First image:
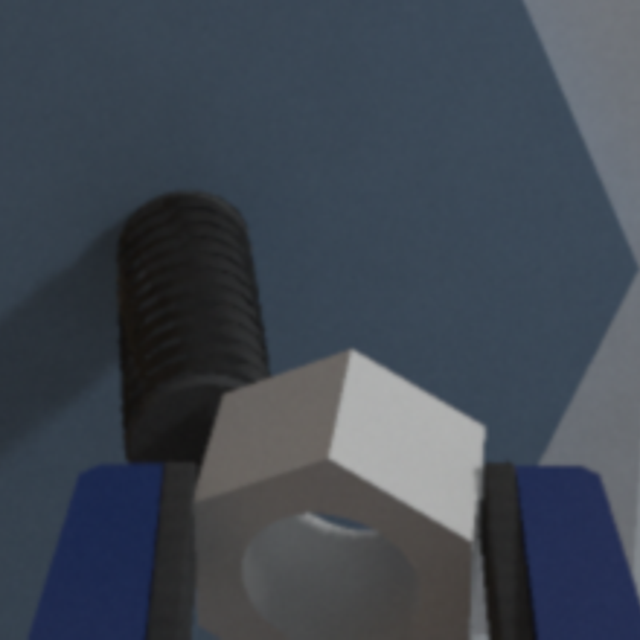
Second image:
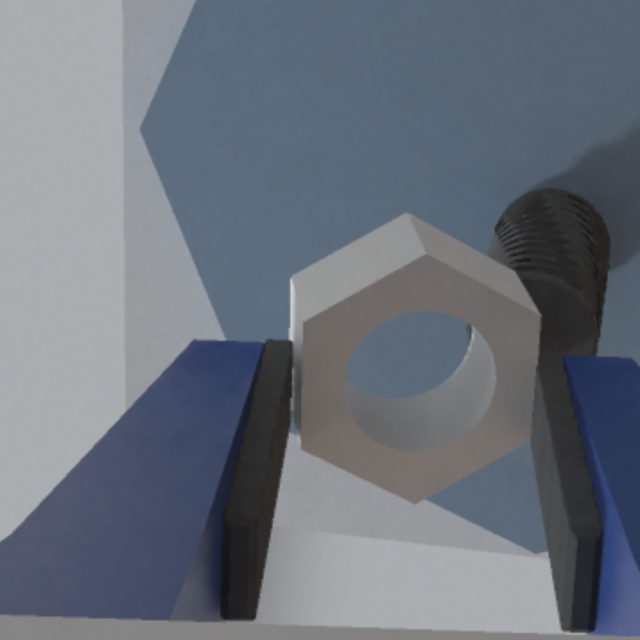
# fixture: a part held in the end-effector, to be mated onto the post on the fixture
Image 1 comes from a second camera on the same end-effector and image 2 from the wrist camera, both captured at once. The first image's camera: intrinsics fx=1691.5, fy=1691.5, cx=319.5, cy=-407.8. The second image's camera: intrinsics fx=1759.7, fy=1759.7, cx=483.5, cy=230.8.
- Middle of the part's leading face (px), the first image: [353, 465]
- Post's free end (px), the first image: [202, 443]
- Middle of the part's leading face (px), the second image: [401, 332]
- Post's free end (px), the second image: [531, 336]
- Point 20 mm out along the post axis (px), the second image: [502, 468]
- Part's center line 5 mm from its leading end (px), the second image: [412, 361]
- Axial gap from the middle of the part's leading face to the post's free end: 3 mm
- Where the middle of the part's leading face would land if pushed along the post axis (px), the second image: [407, 318]
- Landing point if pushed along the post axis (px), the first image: [346, 433]

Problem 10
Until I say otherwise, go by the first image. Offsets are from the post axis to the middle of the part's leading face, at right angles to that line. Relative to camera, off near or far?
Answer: Far

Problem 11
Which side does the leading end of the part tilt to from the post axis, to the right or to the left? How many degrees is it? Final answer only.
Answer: Right, 17.9 deg

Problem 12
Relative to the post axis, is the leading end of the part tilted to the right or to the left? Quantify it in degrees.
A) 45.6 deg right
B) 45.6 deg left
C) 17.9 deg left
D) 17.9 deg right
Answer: D

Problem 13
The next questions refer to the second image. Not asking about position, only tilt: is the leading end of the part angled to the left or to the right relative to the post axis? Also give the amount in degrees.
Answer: Left, 17.1 deg

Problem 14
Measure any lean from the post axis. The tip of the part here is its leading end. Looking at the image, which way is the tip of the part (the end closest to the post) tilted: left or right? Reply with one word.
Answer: left

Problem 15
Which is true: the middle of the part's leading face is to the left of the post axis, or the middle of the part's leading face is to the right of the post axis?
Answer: Left

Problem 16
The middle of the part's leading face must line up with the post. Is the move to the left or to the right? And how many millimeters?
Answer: Right, 9 mm
